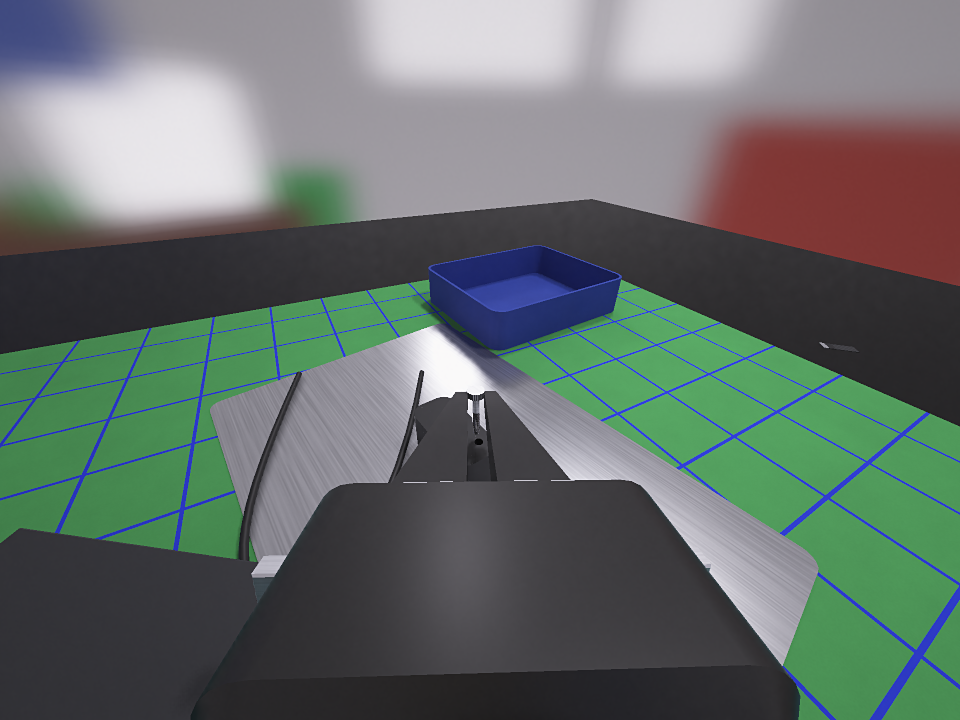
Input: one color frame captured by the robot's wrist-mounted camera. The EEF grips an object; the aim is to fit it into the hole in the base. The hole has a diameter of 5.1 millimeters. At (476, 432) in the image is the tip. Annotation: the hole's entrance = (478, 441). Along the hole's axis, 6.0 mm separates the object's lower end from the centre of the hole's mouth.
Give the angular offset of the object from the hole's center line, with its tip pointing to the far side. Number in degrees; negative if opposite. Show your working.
Tip at (476, 432)
20 mm back along its center line: (476, 403)
If it were straight, that would be at (476, 405)
The difference has a component of 2.1 px to the far side
At about 1.23 px/mm, that's 2.1 / 1.23 = 1.7 mm
Its tail end leans asin(1.7 / 20) = 5° that way, so its tip points to the near side
Answer: -5

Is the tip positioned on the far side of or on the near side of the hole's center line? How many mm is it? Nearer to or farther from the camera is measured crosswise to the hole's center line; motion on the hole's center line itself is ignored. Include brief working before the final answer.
Tip at (476, 432), hole at (478, 441)
Gap along the axis ≈ 6.0 mm
Pushed straight in, it lands at (476, 439)
Its miss has a component of 1.9 px to the far side
Scale that way ≈ 1.3 px/mm
Offset = 1.9 / 1.3 = 1.5 mm
Answer: Far side, 1.5 mm

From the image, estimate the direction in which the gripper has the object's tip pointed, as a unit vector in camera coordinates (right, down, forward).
[0.00, 0.88, 0.48]

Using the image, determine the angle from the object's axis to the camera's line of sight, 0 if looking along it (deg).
50 degrees
